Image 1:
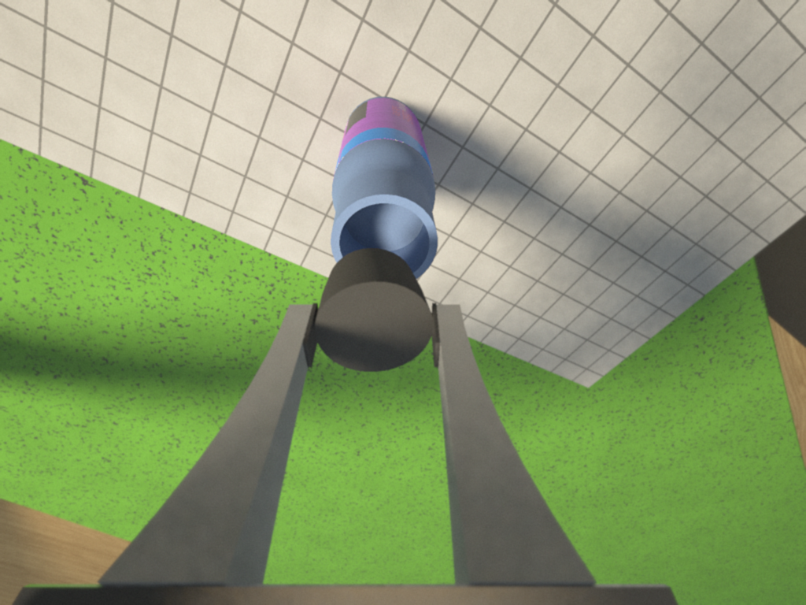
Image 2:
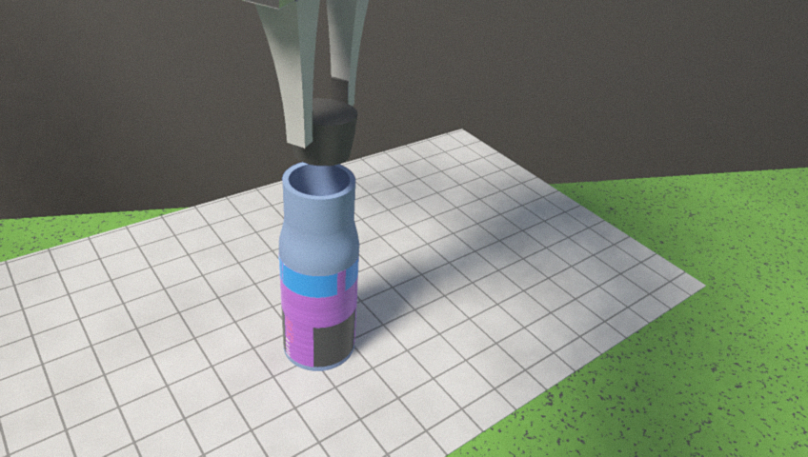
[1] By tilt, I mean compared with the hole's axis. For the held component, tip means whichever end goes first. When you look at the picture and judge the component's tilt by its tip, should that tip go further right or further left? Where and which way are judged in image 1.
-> The tip should go further right.
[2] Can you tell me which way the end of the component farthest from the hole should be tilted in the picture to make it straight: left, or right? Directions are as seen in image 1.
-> Left
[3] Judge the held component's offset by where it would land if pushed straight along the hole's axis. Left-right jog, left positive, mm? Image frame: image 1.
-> -4.4 mm
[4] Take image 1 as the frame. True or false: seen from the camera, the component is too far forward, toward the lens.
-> False
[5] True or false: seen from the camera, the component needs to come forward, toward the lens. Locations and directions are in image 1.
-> True
